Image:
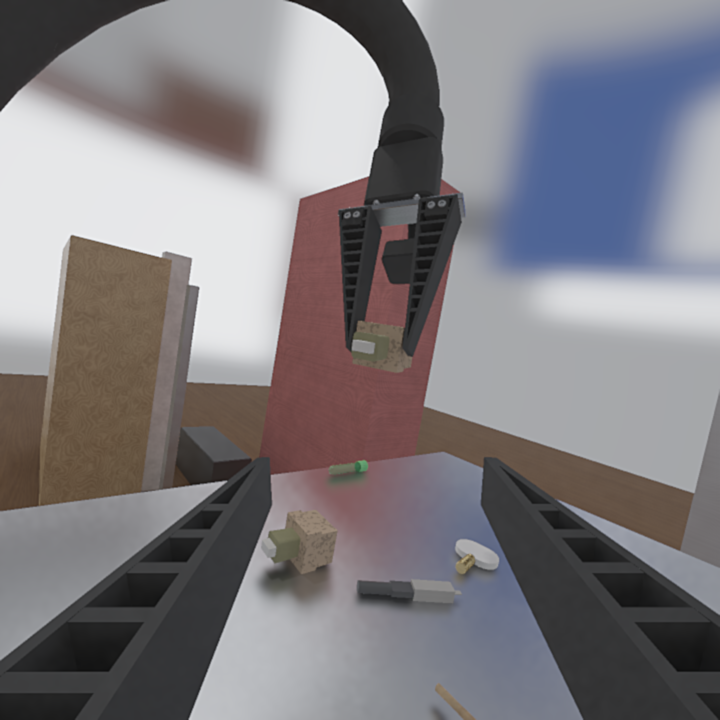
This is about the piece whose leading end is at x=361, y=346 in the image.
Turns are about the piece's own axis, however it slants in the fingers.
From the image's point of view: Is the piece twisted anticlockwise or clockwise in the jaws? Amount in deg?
clockwise, 8 degrees
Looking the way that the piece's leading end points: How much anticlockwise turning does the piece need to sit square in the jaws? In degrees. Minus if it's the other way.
-8
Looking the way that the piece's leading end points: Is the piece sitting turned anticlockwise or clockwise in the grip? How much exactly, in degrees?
anticlockwise, 8 degrees
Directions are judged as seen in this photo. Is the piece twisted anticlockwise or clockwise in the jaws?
clockwise
